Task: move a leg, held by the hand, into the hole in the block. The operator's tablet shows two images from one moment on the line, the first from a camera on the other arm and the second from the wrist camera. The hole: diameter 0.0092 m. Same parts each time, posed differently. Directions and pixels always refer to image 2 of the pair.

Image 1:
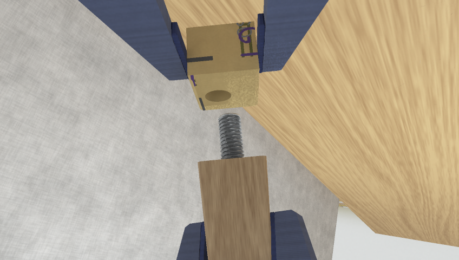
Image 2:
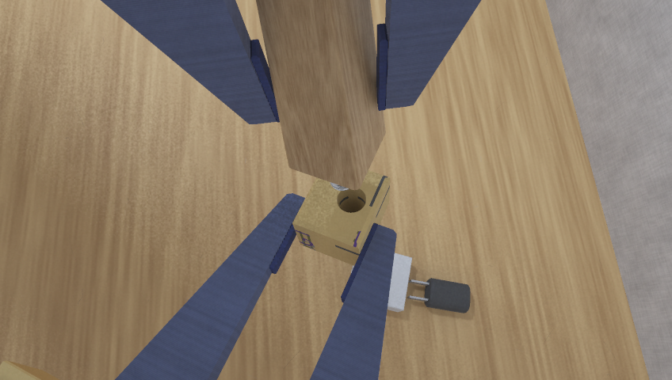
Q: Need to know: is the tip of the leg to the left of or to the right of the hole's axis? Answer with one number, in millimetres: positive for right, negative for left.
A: -2

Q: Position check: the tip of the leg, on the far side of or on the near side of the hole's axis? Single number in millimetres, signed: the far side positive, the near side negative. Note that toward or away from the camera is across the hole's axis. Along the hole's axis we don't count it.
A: 3
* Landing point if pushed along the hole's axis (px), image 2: (344, 191)
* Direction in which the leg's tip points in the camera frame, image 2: [0.09, 0.48, 0.87]

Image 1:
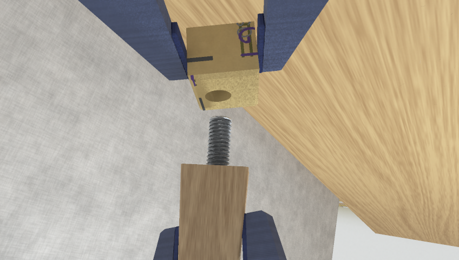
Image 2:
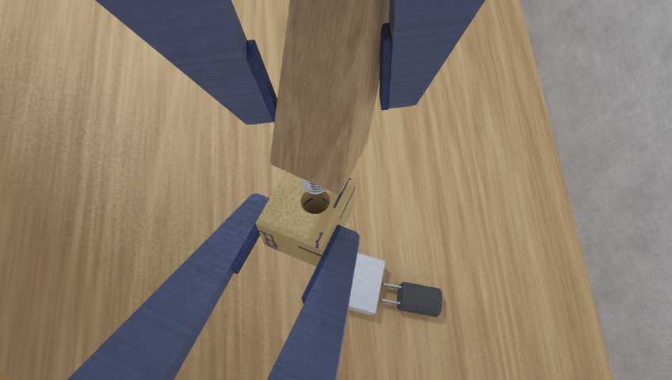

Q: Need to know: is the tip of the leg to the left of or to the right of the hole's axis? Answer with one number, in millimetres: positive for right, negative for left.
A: 1

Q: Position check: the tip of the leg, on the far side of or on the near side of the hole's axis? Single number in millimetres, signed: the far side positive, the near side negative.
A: 2
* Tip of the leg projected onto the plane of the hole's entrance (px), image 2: (316, 196)
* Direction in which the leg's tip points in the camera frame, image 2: [-0.12, 0.51, 0.85]

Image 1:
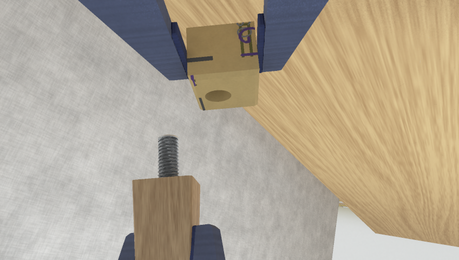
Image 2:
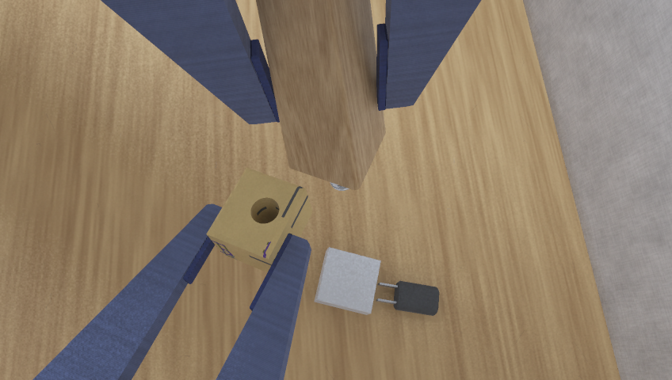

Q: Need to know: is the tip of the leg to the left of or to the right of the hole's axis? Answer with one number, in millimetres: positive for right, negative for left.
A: 26
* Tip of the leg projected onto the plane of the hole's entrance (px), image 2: (344, 193)
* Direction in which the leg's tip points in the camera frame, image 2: [0.09, 0.48, 0.87]

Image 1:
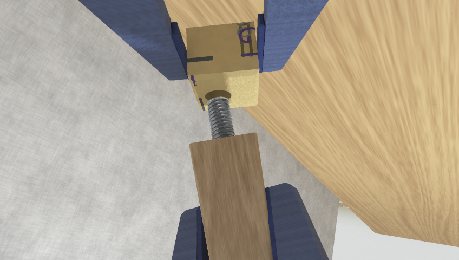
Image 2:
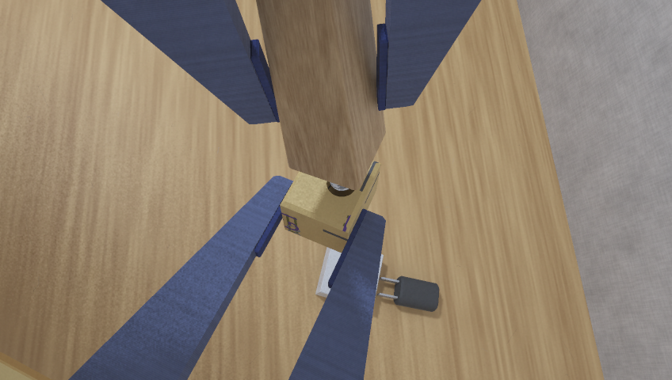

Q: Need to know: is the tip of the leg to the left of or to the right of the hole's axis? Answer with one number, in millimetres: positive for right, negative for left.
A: 0

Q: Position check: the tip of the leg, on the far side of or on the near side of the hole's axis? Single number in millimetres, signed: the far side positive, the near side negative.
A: 0
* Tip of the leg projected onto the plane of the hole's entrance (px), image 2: (342, 183)
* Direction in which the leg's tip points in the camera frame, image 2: [0.09, 0.48, 0.87]

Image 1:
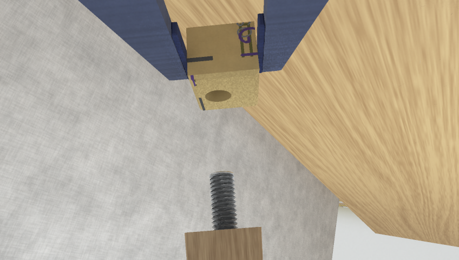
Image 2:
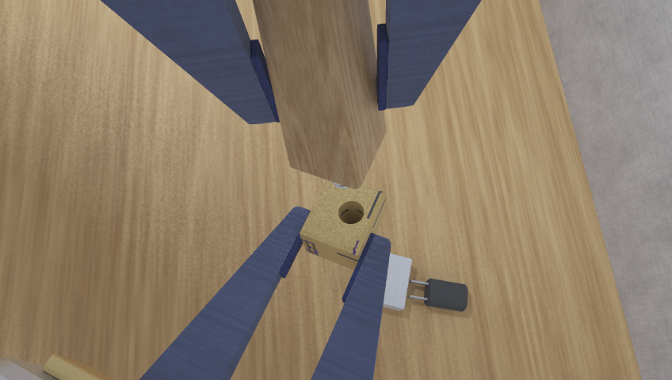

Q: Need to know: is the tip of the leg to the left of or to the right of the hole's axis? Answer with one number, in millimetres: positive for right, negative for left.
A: -1

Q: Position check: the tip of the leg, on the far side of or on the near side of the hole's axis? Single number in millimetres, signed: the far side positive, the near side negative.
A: -2
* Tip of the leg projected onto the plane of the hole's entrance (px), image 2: (349, 217)
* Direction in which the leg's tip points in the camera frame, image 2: [0.10, 0.46, 0.88]
